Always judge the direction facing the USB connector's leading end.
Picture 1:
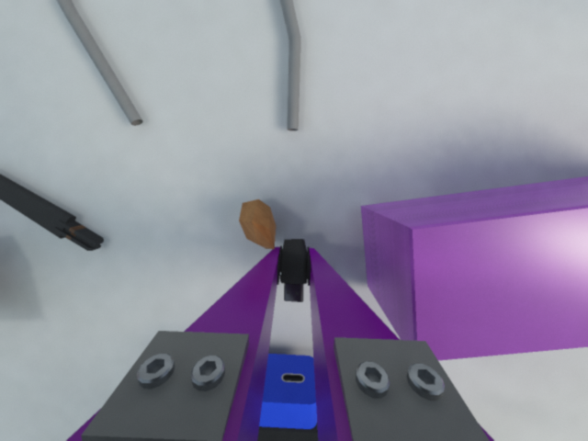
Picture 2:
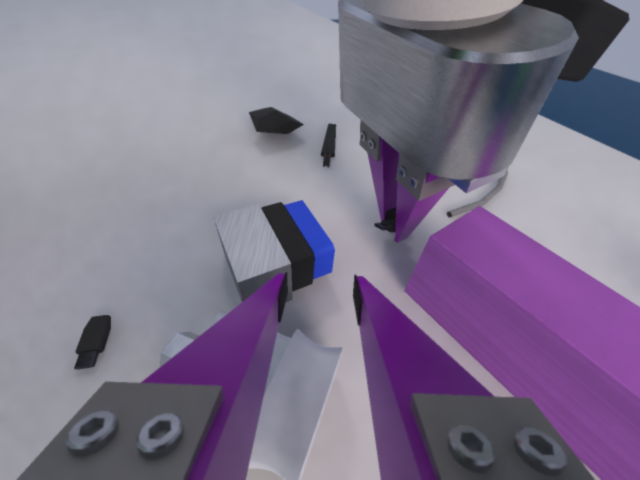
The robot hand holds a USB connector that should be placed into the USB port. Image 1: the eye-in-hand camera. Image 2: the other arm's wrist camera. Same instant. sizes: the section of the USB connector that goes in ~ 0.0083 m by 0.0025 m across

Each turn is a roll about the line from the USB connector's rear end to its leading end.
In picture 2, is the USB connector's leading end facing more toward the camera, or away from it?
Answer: toward
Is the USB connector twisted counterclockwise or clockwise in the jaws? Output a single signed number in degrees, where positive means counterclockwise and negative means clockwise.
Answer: +19.8
